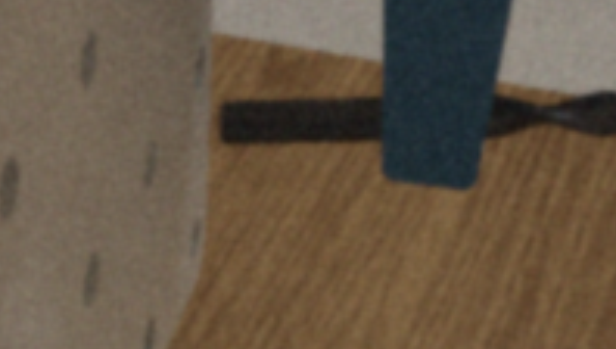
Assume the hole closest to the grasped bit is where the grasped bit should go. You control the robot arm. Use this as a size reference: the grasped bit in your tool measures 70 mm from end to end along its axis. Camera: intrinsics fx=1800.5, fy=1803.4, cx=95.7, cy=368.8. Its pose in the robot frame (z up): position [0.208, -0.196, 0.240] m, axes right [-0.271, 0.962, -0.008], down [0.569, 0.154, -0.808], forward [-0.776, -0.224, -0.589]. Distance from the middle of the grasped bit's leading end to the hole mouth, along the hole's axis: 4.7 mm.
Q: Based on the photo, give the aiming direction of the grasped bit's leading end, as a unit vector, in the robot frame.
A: [0.12, -0.99, -0.10]
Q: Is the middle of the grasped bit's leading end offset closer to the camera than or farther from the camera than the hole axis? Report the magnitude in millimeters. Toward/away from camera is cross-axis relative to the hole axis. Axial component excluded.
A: Unclear from this view: somewhere between 10.0 mm closer and 1.0 mm farther. I'd look again from closer, or from another side.
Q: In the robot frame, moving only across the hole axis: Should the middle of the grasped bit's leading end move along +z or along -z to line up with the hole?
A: +z
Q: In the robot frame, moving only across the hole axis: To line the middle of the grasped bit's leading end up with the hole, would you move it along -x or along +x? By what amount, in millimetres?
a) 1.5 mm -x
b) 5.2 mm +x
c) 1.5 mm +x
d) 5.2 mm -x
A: d
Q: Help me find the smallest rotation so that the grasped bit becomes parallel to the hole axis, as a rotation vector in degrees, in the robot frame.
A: [-6, 0, -7]
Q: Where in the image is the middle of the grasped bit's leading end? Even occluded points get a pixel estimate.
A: x=220, y=123
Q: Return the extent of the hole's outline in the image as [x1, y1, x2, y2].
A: [195, 45, 205, 91]
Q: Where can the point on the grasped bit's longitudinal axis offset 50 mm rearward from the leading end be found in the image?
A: x=547, y=115
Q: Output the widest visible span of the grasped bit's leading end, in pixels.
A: 36 px
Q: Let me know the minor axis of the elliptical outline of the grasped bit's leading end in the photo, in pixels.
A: 4 px
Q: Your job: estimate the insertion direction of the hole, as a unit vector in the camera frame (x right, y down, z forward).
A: [-0.96, -0.15, 0.22]
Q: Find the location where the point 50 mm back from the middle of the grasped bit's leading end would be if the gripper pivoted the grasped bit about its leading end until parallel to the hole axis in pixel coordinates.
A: x=543, y=164
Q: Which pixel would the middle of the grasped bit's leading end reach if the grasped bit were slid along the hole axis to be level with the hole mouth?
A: x=191, y=119
